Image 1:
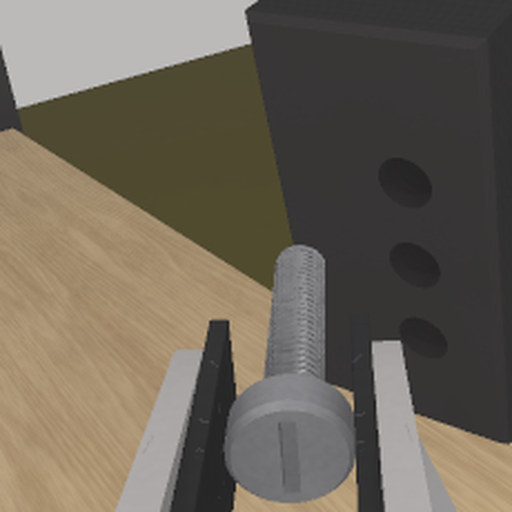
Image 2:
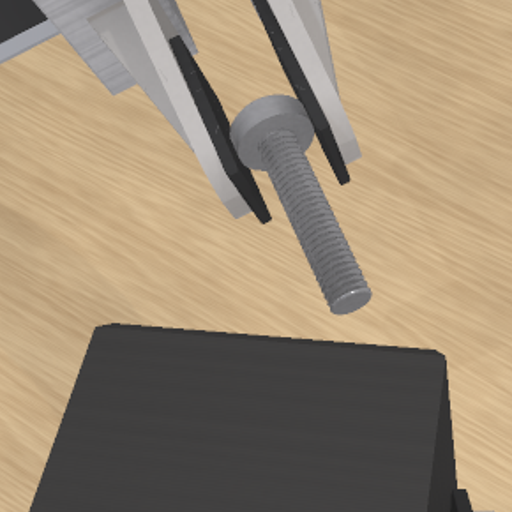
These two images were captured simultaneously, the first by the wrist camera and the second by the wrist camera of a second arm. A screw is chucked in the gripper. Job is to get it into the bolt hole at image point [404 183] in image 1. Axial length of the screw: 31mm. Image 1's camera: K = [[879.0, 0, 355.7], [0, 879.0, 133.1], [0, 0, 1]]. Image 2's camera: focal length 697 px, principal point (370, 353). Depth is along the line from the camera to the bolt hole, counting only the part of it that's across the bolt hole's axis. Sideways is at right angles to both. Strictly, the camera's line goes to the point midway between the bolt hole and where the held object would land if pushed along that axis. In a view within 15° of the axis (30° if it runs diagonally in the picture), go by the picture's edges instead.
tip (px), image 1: (300, 265)
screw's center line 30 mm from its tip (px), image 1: (290, 450)
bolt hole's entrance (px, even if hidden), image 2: (276, 410)
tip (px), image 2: (352, 303)
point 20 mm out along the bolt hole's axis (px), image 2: (309, 266)
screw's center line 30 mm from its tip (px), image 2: (269, 127)
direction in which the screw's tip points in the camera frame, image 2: [0.40, 0.86, -0.32]
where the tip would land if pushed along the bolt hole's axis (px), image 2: (329, 422)
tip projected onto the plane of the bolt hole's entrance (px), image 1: (365, 189)
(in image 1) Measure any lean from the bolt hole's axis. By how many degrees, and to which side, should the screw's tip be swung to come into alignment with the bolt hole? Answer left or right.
19.4 degrees, right
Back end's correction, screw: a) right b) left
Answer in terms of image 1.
b
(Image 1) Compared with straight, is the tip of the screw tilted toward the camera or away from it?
The tip is tilted 27.0° away from the camera.
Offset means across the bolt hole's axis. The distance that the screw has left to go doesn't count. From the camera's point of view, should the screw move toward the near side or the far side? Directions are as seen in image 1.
Toward the near side.
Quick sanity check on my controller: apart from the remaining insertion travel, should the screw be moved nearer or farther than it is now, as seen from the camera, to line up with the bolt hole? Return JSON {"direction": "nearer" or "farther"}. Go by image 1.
{"direction": "nearer"}
